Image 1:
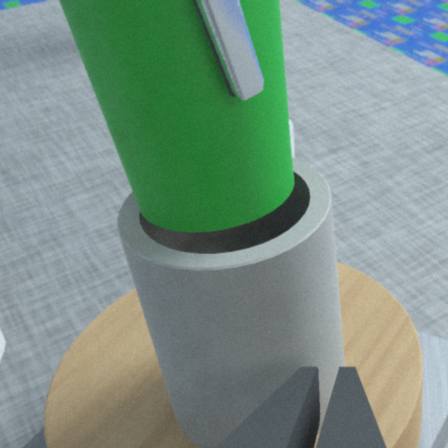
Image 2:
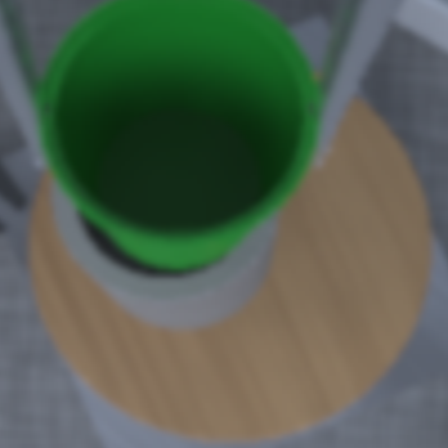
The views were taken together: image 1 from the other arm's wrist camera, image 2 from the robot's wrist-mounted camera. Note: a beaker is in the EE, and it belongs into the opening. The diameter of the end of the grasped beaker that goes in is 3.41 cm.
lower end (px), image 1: [217, 189]

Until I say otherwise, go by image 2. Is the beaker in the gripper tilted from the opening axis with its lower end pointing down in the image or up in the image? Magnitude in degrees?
down, 0.1 degrees
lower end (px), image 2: [179, 185]
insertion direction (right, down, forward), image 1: [0.01, 0.80, 0.60]
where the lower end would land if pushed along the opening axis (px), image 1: [219, 197]
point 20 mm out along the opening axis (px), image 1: [211, 121]
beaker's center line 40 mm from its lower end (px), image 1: [177, 9]

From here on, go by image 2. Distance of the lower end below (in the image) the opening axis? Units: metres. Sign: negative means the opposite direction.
-0.0003
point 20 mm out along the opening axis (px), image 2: [158, 166]
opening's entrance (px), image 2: [165, 189]

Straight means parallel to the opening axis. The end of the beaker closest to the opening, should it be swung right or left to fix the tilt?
It should be swung right.
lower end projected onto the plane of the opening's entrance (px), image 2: [179, 188]
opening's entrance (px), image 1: [226, 202]

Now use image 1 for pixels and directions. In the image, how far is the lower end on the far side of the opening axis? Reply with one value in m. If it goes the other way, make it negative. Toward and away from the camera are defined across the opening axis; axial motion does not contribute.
0.0025

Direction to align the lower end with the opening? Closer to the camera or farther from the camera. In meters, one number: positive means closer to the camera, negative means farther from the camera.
0.0025
